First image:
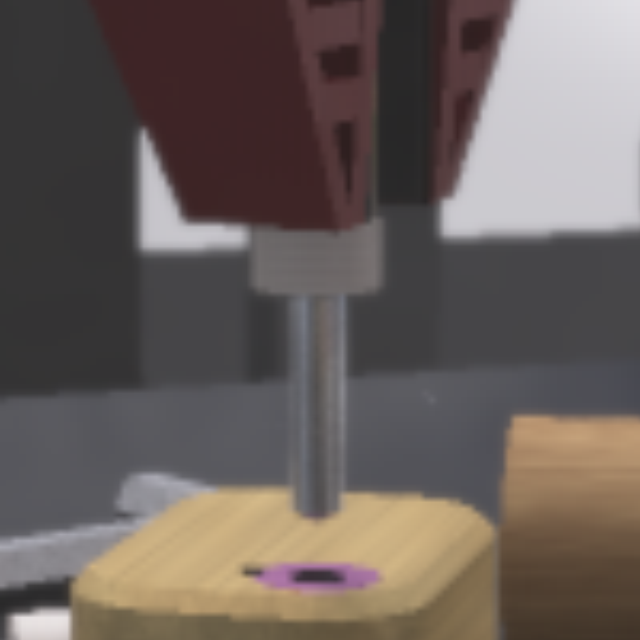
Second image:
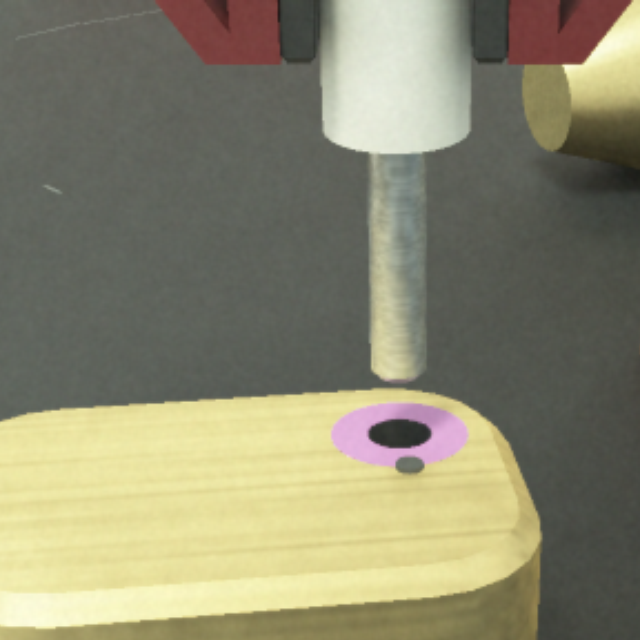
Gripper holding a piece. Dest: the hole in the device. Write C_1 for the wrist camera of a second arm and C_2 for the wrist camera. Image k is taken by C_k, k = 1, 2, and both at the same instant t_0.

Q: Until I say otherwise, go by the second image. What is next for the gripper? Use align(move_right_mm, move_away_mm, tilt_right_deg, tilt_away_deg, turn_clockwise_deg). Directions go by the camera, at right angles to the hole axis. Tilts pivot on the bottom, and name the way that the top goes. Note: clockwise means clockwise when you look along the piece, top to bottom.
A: align(0.0, 0.0, 0, 1, 0)
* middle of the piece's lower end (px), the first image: (317, 516)
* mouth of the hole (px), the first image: (317, 577)
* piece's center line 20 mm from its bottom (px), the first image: (315, 260)
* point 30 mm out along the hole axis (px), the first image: (317, 192)
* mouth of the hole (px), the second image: (399, 433)
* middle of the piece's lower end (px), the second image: (398, 374)
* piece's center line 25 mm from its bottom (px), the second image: (395, 21)
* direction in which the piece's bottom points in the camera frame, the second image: [0.00, 0.84, 0.55]
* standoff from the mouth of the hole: 4.8 mm
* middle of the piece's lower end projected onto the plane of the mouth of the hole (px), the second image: (399, 434)
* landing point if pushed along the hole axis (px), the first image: (317, 576)

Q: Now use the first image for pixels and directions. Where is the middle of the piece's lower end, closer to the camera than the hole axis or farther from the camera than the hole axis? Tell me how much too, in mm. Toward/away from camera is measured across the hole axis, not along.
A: 0.0 mm
